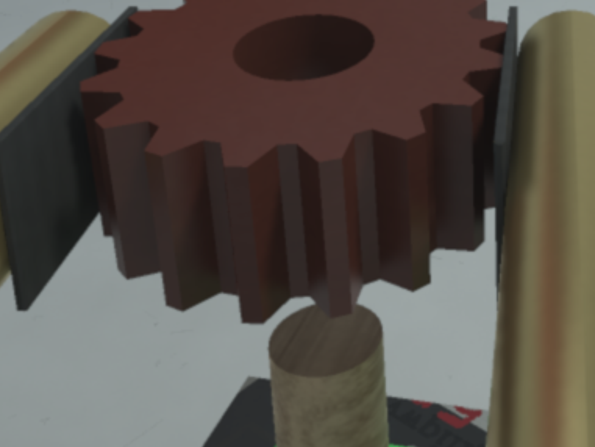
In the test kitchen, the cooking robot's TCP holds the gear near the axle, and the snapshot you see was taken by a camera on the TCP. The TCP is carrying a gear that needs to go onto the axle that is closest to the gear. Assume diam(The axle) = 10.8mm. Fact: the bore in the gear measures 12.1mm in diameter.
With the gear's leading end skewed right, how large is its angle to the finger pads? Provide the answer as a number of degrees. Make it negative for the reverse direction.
-1

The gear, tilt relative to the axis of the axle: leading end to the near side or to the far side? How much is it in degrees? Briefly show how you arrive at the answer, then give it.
If it were straight, the gear would be seen about 60° from end-on
It's seen about 55° from end-on
Its upper end leans 60 - 55 = 5° to the near side, so its leading end points to the far side
Final answer: 5 deg to the far side

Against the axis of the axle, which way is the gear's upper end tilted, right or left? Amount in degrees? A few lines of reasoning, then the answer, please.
Leading end at (315,181)
10 mm back along its center line: (307,85)
If it were straight, that would be at (308,81)
The difference has a component of 0.9 px left
At about 11.57 px/mm, that's 0.9 / 11.57 = 0.1 mm
Its upper end leans asin(0.1 / 10) = 1° that way, so its leading end points right
Final answer: 1 deg left
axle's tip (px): (326,337)
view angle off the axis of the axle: 52 deg
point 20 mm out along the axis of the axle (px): (313,150)
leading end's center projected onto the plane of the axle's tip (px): (325,336)
